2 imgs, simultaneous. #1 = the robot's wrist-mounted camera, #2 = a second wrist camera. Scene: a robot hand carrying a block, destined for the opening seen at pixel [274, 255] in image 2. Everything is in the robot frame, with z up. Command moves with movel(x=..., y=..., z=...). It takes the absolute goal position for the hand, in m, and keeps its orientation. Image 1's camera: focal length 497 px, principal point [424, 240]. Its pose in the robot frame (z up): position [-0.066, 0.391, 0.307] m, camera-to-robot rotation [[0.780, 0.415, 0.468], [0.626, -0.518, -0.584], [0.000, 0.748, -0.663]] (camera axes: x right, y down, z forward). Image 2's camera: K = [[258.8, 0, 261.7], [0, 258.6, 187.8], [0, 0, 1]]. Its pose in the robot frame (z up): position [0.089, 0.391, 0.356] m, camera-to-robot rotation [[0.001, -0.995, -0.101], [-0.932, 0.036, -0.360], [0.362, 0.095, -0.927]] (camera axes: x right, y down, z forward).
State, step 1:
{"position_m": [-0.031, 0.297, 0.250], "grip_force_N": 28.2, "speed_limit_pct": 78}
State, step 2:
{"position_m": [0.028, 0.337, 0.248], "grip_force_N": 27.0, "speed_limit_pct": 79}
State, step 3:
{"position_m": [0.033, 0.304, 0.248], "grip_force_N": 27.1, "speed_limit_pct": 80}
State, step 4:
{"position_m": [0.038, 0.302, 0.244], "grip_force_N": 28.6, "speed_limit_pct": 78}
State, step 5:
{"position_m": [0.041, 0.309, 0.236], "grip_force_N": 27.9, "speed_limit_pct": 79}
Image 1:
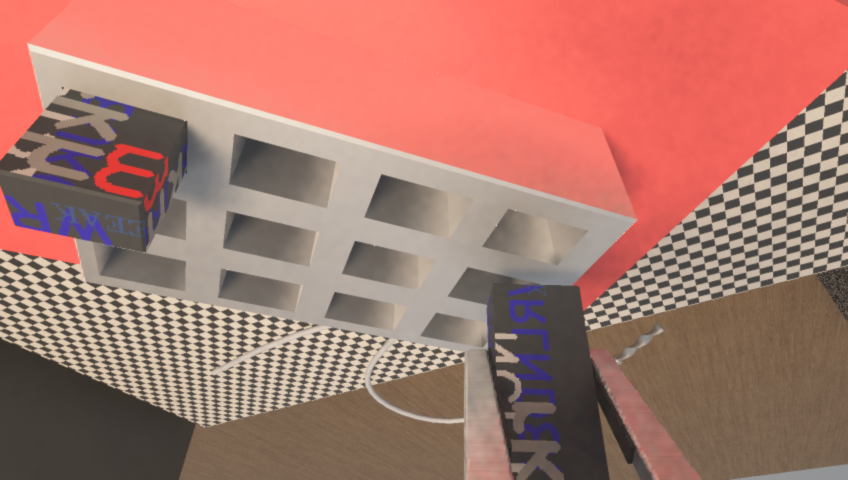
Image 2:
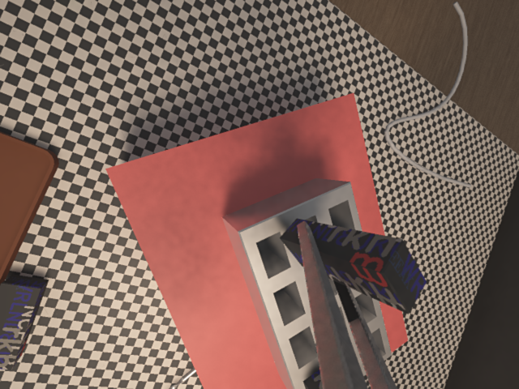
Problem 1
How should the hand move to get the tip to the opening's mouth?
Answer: movel(x=0.031, y=0.321, z=0.226)
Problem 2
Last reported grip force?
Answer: 27.9 N
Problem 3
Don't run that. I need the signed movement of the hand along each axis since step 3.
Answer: [0.008, 0.005, -0.012]
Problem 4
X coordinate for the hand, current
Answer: 0.041 m
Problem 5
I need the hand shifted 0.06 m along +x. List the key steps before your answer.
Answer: Now at [0.041, 0.309, 0.236]
Move by [0.060, 0.000, 0.000]
x: 0.041 + 0.060 = 0.101
y: 0.309 + 0.000 = 0.309
z: 0.236 + 0.000 = 0.236
Answer: movel(x=0.101, y=0.309, z=0.236)
